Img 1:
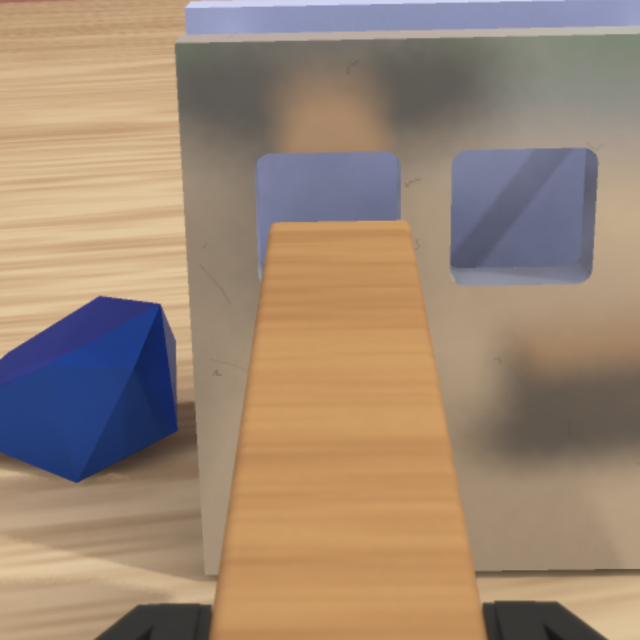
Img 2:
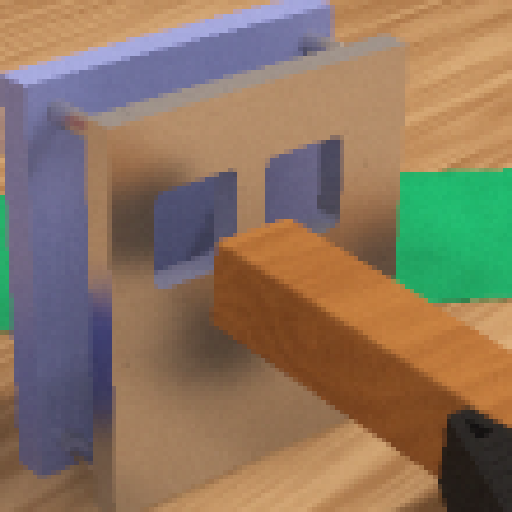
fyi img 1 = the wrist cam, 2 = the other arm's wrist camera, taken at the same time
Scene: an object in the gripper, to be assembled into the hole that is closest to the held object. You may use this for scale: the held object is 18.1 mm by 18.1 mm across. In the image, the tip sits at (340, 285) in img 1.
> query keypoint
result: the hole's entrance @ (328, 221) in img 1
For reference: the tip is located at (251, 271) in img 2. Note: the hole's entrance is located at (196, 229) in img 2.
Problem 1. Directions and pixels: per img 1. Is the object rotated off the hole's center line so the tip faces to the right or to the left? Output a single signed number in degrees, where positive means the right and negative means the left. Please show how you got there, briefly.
Tip at (340, 285)
50 mm back along its center line: (345, 552)
If it were straight, that would be at (353, 526)
The difference has a component of 9.4 px to the left
At about 12.0 px/mm, that's 9.4 / 12.0 = 0.8 mm
Its rear end leans asin(0.8 / 50) = 1° that way, so its tip points to the right
Answer: 1
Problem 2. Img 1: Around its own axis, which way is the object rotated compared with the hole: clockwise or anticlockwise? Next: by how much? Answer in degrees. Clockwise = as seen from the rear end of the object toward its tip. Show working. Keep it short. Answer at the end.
Across its tip, its midline runs from (271, 286) to (410, 284)
Matched to the hole, that would run from (271, 286) to (410, 284)
So it's rolled about 0°
Answer: 0 degrees
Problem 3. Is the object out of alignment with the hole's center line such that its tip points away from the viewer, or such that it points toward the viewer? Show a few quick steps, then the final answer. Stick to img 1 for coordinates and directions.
If it were straight, the object would be seen about 23° from end-on
It's seen about 26° from end-on
Its rear end leans 26 - 23 = 3° away from the viewer, so its tip points toward the viewer
Answer: toward
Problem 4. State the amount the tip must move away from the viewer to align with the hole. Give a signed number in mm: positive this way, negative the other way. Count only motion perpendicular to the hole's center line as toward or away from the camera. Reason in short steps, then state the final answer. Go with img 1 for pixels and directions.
Img 1: tip at (340, 285), hole at (328, 221)
Img 2: tip at (251, 271), hole at (196, 229)
Let g be the gap along the axis, d the offset away from img 1's camera, and s the offset to the right in img 1
s ≈ 1.3 mm
In img 1 it looks 8.3 mm out along the axis: 0.34 g + 0.94 d - 0.01 s = 8.3
In img 2 it looks 12.8 mm out along the axis: 0.71 g + 0.43 d + 0.55 s = 12.8
Solving: g = 14.9 mm, d = 3.4 mm
Answer: -3.4
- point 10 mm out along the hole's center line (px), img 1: (329, 247)
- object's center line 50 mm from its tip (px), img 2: (438, 391)
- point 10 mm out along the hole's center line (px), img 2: (230, 247)
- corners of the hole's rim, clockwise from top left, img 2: (153, 194), (238, 167), (236, 263), (154, 292)
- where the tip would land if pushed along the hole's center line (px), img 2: (202, 244)
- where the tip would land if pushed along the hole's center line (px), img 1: (338, 244)
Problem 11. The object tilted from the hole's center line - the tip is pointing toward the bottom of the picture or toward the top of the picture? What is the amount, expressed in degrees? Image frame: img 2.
up, 3 degrees
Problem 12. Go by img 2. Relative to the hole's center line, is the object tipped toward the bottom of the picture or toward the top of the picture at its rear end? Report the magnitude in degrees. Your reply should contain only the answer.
down, 3 degrees
